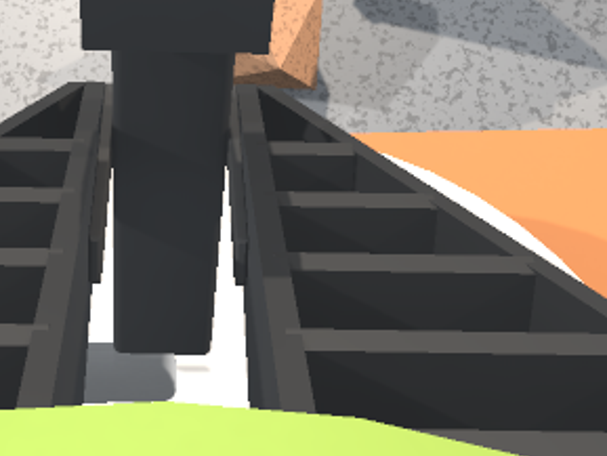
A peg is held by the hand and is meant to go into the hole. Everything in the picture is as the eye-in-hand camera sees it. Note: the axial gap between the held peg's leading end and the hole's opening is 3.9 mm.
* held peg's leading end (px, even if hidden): (162,333)
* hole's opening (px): (123,371)
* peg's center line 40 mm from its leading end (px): (172,75)
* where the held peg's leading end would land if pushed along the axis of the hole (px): (162,349)
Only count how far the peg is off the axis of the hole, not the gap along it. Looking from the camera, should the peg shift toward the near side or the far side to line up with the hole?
Near side
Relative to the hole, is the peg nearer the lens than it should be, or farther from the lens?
Farther
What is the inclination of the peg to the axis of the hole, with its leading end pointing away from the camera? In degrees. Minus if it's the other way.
-7
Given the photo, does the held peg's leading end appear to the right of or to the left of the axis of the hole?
right
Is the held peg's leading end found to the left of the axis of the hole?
no
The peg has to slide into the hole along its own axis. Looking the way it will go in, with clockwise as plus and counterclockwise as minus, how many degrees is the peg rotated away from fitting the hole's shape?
+2°
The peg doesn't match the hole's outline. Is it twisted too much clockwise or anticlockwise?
clockwise
